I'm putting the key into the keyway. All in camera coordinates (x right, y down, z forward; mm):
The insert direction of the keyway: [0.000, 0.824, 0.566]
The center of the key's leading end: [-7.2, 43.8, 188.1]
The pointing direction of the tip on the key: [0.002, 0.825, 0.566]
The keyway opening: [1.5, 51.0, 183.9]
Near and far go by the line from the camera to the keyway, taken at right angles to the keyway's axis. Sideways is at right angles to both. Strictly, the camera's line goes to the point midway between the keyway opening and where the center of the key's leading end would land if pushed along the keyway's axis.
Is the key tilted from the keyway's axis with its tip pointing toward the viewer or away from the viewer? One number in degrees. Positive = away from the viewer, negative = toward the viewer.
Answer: 0
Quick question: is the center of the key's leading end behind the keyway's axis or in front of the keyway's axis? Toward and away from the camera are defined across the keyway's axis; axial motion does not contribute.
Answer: Behind
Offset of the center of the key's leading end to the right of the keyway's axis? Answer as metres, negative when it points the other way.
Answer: -0.008
